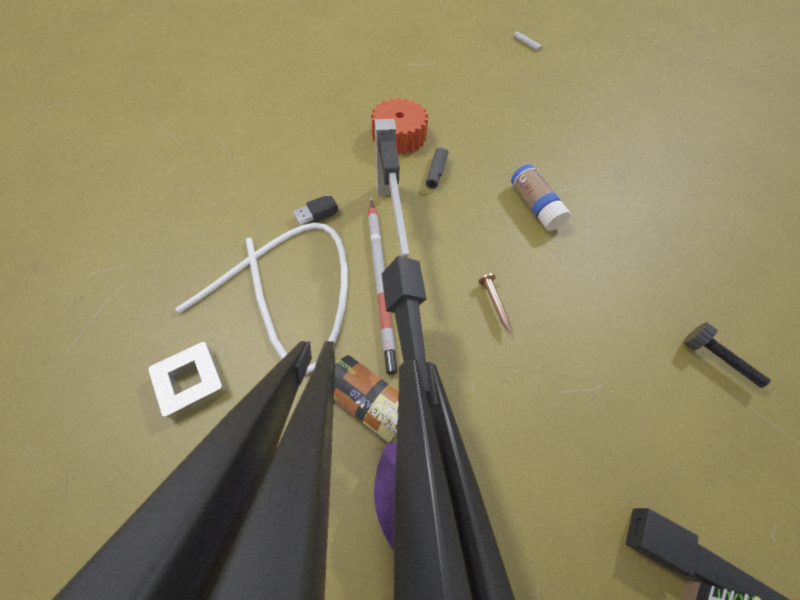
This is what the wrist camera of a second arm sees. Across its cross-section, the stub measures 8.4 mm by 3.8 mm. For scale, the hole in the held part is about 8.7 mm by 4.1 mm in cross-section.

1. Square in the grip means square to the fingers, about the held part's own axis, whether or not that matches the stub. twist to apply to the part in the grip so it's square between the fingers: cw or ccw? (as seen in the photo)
cw
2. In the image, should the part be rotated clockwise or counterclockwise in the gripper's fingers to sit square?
clockwise
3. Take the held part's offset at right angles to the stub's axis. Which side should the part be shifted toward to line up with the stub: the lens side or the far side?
the far side
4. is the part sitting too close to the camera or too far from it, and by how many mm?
too close to the camera, 2 mm
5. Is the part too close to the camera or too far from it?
Too close
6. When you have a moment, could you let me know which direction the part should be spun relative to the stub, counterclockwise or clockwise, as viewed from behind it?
Counterclockwise
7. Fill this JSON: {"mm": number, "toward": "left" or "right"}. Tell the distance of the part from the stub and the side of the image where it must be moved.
{"mm": 4, "toward": "right"}
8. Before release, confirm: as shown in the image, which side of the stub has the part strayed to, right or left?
Left
